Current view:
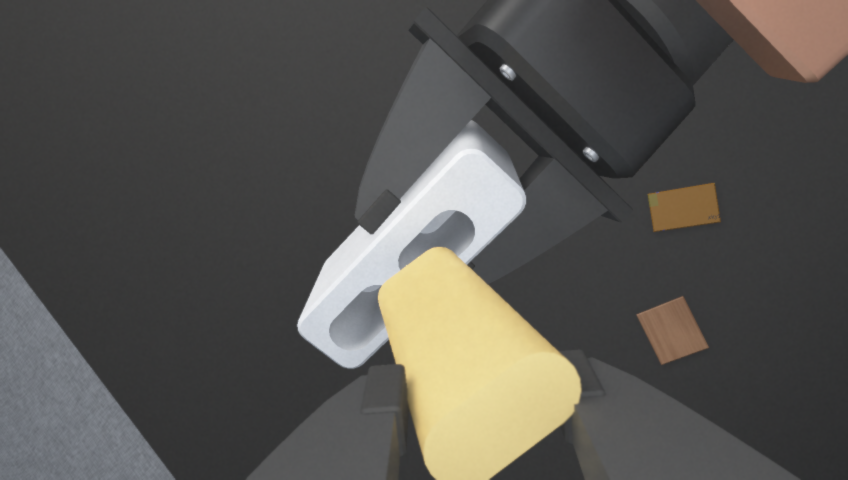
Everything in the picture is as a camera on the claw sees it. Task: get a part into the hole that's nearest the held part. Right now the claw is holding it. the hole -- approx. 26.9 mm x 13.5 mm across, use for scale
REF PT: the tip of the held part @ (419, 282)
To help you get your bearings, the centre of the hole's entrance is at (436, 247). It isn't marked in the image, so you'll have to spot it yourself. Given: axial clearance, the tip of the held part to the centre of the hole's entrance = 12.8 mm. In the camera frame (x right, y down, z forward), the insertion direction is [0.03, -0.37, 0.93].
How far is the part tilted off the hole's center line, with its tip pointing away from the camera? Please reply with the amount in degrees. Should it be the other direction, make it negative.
13

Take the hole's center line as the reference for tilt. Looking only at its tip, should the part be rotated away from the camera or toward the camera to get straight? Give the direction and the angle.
Toward the camera, 13°

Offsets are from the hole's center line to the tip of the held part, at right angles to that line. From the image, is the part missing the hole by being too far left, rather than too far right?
Yes

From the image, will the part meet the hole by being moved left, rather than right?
No

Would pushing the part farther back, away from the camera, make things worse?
Yes

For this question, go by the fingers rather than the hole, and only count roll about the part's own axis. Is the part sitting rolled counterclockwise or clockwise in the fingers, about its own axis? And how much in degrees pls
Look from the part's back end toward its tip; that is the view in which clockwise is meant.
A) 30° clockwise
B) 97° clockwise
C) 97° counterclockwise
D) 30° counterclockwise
D

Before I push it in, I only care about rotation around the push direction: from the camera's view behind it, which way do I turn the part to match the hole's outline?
Counterclockwise

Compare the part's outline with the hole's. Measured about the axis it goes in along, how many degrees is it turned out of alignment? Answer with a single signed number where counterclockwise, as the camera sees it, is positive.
-13 degrees

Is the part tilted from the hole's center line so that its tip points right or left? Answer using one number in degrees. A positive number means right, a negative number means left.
-10

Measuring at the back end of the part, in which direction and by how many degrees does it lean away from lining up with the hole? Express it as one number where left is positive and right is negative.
-10°
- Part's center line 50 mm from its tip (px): (456, 343)
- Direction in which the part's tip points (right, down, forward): [-0.16, -0.17, 0.97]
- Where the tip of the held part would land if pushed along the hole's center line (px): (421, 263)
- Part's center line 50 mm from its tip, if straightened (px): (409, 392)
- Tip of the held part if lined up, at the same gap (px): (435, 265)
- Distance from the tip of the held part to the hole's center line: 7.0 mm
